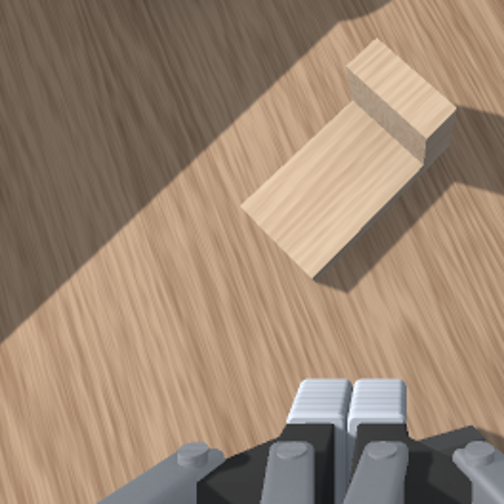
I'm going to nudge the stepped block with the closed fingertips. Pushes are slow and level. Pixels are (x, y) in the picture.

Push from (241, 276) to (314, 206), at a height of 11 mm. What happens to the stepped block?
It slides along with almost no turn.
